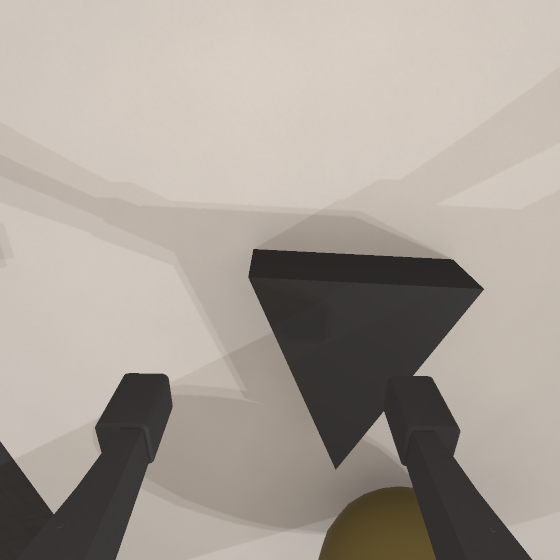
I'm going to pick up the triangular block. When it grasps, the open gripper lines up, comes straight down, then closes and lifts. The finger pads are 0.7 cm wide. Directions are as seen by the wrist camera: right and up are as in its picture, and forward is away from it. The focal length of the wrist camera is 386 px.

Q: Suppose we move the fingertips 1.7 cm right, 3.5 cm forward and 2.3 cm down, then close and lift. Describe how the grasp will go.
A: It's held firmly, and lifts cleanly.

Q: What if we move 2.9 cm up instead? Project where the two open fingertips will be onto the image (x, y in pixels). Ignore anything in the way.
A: (171, 258) and (384, 260)

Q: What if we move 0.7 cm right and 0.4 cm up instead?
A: (205, 373) and (419, 375)
